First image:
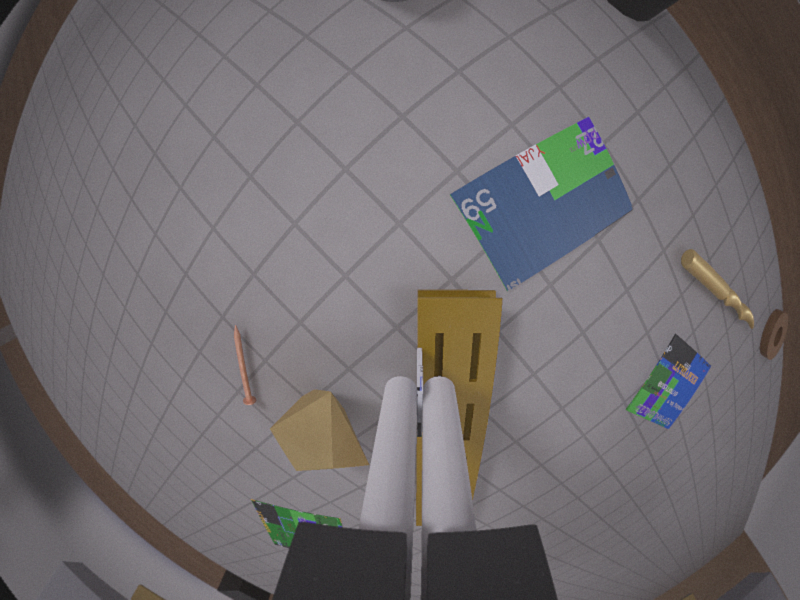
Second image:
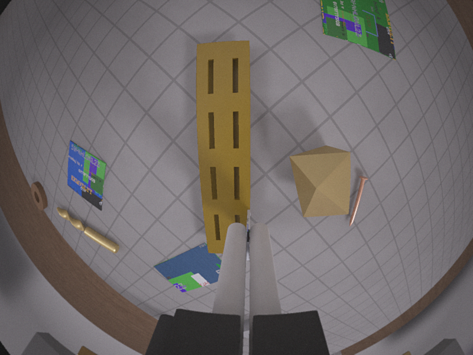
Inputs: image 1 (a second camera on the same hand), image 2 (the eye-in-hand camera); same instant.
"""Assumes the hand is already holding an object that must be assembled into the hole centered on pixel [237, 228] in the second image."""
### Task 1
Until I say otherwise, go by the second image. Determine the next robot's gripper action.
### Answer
Tilt the object's rear end 3° away from the camera, pivoting on its leading end. Move the object 9 mm left and 6 mm away from the camera. Then guide it straight in.
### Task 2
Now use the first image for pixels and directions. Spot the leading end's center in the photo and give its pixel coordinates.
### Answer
[419, 370]
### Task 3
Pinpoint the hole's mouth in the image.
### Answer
[438, 358]
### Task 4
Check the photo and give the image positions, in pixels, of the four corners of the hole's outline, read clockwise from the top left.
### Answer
[435, 332], [444, 332], [442, 382], [433, 382]
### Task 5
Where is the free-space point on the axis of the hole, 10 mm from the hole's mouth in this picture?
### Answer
[440, 369]
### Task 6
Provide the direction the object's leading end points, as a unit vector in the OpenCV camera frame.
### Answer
[0.02, -0.34, 0.94]
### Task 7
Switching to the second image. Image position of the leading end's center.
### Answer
[248, 223]
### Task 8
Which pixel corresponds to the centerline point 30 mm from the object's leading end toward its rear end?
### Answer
[247, 244]
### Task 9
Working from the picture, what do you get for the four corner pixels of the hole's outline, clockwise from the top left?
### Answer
[234, 214], [239, 214], [240, 240], [235, 240]
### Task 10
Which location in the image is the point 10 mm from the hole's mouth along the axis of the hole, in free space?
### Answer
[236, 235]
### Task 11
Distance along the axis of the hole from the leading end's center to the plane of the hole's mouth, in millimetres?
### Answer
1 mm
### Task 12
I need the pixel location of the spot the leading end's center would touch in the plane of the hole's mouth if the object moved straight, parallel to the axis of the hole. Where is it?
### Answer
[248, 222]
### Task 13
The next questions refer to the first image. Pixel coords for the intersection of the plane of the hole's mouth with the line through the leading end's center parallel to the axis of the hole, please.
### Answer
[419, 369]
